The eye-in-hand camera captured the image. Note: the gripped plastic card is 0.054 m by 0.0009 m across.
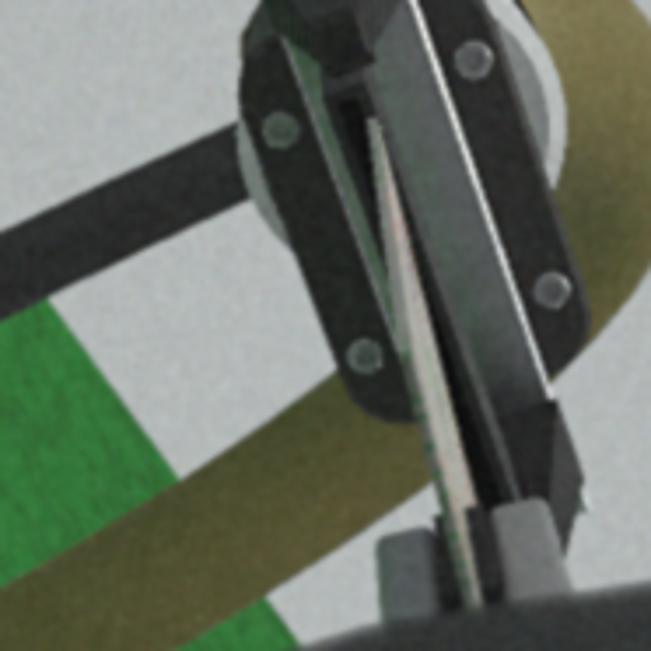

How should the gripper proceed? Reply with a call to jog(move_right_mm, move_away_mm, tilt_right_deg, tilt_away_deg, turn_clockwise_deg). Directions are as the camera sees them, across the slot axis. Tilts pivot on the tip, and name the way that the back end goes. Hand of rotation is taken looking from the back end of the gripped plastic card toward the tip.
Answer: jog(0.3, 0.0, 0, 0, -5)
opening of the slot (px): [433, 340]
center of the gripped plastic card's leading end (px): [436, 369]
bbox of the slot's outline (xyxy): [336, 96, 524, 566]
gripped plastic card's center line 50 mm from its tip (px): [469, 541]
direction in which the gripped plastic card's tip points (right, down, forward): [0.02, -0.32, 0.95]
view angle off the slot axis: 16°
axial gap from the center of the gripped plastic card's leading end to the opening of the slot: 11.3 mm
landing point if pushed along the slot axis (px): [431, 340]
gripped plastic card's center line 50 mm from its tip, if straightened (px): [469, 541]
